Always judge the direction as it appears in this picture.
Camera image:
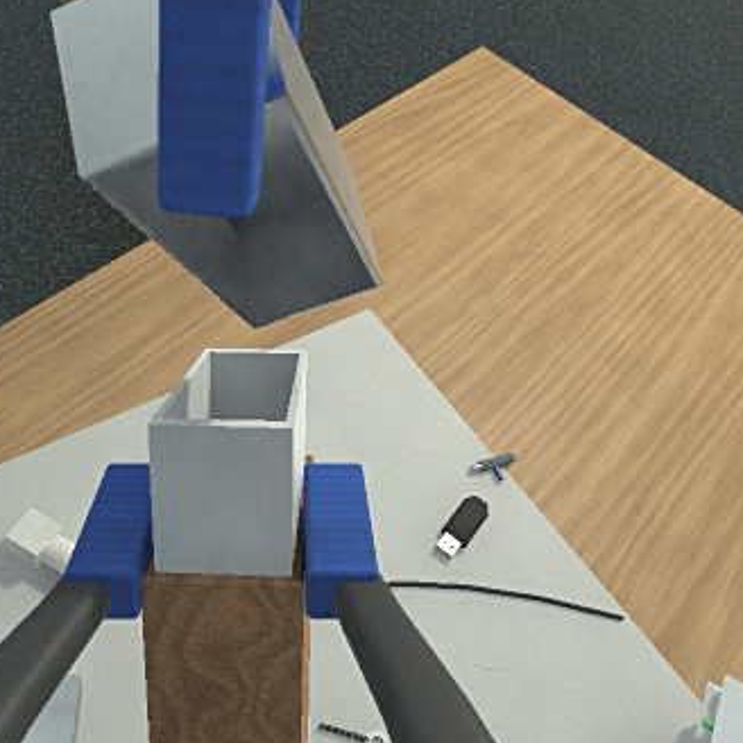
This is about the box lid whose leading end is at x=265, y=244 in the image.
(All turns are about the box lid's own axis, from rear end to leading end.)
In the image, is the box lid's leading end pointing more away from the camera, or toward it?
toward
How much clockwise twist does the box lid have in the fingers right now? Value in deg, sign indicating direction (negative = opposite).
-2
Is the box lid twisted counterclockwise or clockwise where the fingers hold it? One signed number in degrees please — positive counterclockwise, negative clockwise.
2
